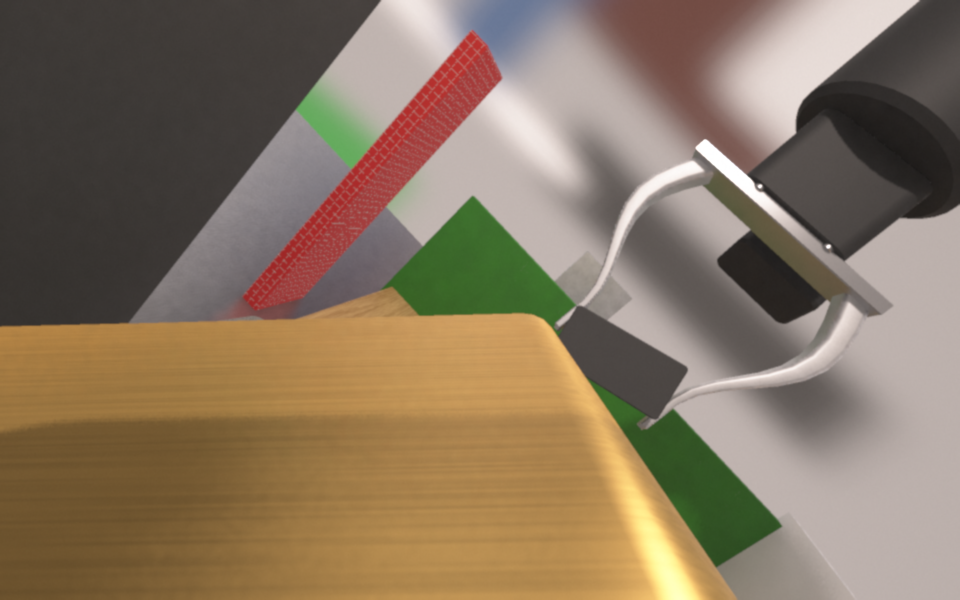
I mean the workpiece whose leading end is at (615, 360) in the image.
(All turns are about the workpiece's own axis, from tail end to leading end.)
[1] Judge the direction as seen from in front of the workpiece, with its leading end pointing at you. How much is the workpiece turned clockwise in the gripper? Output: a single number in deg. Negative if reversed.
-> -18.3
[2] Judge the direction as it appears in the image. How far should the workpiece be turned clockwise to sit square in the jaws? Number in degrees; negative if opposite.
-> +18.3
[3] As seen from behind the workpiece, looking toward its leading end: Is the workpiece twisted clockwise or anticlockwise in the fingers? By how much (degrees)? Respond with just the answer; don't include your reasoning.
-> 18.3° clockwise
